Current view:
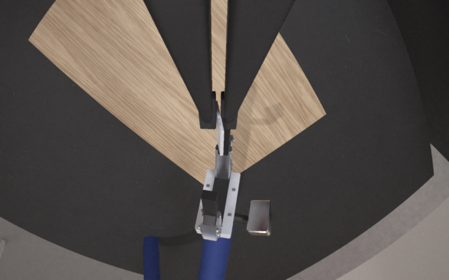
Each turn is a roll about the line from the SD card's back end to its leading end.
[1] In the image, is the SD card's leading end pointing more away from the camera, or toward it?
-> away
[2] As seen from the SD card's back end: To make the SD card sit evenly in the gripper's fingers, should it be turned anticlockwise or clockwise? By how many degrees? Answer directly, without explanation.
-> clockwise, 10°
